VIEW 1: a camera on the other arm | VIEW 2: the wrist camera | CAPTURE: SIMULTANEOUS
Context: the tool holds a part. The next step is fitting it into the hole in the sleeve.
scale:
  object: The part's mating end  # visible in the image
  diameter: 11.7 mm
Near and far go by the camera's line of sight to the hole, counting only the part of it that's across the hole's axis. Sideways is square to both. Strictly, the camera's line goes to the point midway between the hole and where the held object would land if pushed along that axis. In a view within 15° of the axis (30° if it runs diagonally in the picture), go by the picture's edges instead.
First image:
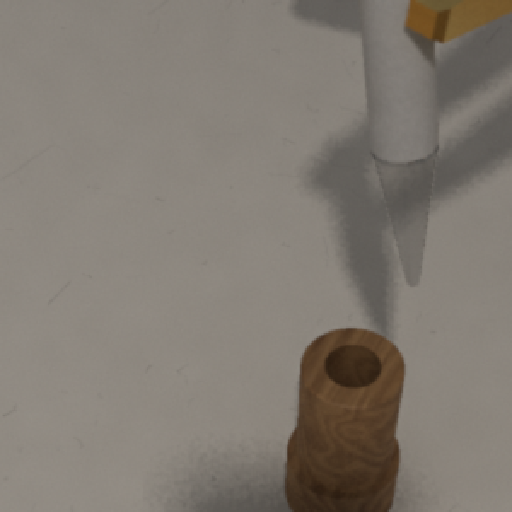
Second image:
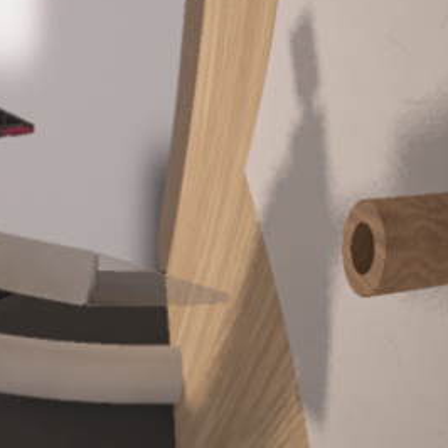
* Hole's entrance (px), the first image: [353, 366]
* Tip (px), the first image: [413, 282]
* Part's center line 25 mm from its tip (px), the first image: [406, 173]
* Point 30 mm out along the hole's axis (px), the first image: [363, 267]
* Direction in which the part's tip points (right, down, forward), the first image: [0.18, 0.66, 0.73]
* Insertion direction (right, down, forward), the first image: [0.04, 0.56, 0.83]
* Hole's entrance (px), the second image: [362, 248]
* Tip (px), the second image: [227, 298]
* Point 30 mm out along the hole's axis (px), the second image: [238, 256]
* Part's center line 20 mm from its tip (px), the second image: [139, 286]
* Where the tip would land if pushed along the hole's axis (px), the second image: [352, 288]
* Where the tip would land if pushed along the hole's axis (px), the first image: [397, 384]
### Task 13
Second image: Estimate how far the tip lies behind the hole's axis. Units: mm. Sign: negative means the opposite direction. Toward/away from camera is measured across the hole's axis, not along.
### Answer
+5.2
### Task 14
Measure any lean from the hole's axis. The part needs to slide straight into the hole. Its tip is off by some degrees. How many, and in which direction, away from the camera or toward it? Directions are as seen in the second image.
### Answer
8 degrees, away from the camera.
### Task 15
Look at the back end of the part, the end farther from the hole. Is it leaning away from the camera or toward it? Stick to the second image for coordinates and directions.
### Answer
Toward it
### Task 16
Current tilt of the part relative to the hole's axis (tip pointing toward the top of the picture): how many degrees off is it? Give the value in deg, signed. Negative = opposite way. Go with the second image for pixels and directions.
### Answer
-8
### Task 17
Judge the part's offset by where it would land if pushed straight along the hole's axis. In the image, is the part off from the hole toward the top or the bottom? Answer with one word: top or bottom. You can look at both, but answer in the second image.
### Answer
bottom
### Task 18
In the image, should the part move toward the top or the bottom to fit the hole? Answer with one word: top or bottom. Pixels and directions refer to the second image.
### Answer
top
